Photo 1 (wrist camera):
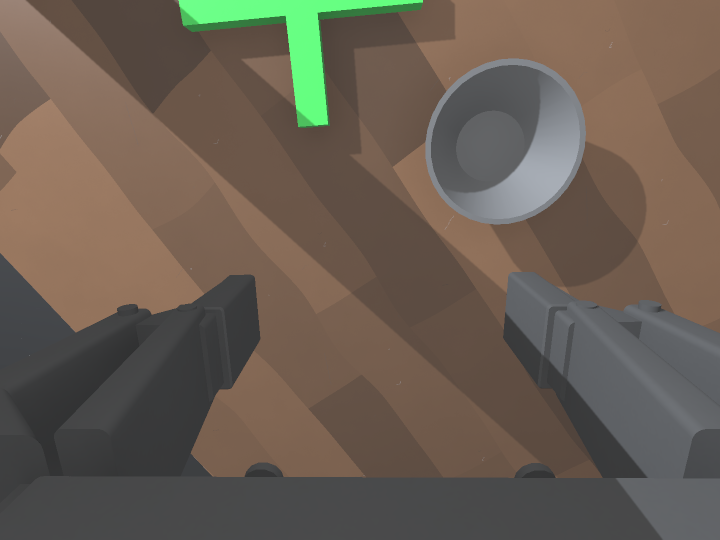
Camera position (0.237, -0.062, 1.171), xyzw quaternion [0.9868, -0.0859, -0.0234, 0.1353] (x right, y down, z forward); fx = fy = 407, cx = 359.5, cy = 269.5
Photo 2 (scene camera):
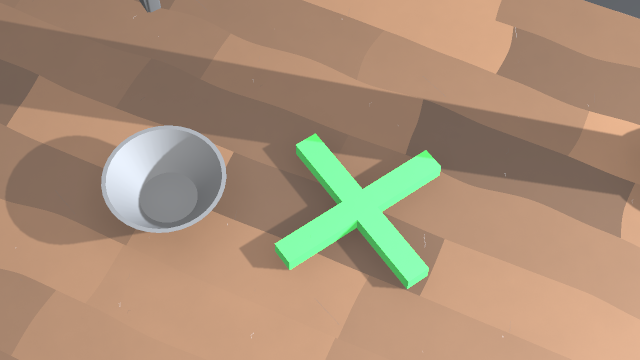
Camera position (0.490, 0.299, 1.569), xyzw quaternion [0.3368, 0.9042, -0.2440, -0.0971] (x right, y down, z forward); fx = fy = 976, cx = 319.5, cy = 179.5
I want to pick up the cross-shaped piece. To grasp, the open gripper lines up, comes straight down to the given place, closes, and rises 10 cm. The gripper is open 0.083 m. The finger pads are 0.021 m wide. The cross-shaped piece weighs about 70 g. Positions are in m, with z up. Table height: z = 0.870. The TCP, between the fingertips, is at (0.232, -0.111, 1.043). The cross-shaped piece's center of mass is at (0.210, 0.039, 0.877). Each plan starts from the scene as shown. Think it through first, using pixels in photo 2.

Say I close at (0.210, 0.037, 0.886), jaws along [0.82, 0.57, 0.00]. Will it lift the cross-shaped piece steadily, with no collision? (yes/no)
Open fingertips: (346, 246) and (370, 158)
Their height above the table: 0.016 m
Way in: clear.
Between the pads: nothing. They close 0.003 m short of it.
Answer: no

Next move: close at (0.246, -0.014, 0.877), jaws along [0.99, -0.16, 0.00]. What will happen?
Open fingertips: (239, 213) and (326, 167)
Their height above the table: 0.007 m
Way in: a finger hits the bowl at (220, 190).
Answer: A finger hits the bowl on the way in.
